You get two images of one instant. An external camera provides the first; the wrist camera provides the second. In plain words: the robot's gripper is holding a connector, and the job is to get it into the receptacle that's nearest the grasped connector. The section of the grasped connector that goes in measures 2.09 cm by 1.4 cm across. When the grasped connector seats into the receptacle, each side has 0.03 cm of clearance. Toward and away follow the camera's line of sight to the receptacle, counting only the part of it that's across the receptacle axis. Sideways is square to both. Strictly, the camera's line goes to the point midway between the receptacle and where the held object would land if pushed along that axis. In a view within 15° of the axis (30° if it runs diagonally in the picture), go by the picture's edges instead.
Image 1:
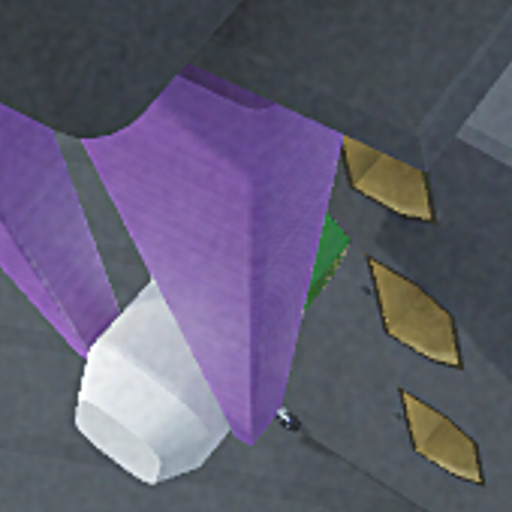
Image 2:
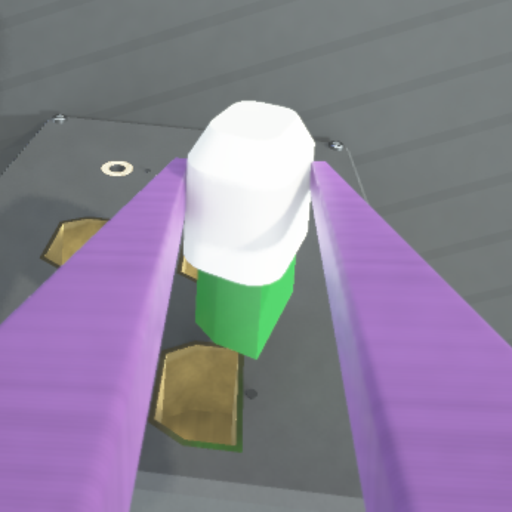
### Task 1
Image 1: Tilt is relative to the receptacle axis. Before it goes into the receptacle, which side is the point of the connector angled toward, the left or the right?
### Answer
It's angled toward the left.

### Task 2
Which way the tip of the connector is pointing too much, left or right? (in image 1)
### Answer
It points too much to the left.

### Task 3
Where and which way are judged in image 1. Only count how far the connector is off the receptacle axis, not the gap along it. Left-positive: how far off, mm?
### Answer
2 mm

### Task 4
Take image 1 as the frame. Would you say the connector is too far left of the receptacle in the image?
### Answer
Yes

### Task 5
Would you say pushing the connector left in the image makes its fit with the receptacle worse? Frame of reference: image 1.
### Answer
Yes

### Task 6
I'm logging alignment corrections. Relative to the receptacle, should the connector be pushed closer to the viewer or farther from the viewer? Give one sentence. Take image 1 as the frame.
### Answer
It should be pushed closer to the viewer.

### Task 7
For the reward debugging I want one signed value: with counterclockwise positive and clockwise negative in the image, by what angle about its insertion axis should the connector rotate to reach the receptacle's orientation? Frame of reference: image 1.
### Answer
22°
